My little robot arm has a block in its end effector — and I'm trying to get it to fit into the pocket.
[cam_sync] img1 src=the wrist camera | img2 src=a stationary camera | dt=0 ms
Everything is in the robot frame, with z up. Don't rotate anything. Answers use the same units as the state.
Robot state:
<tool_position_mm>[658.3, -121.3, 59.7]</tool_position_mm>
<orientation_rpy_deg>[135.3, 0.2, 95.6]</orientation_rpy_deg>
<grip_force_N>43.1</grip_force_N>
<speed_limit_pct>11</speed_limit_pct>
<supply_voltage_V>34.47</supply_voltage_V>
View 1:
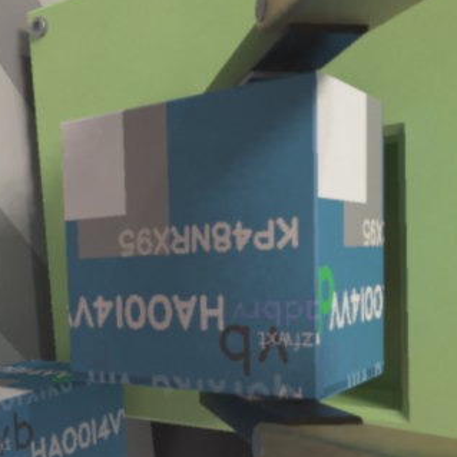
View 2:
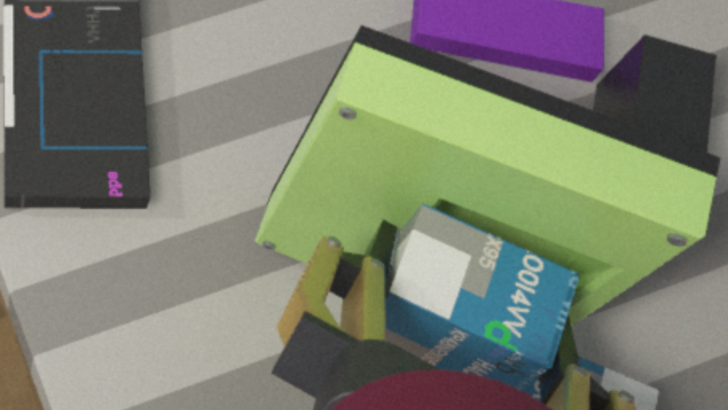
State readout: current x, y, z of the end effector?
[658.3, -121.3, 59.7]
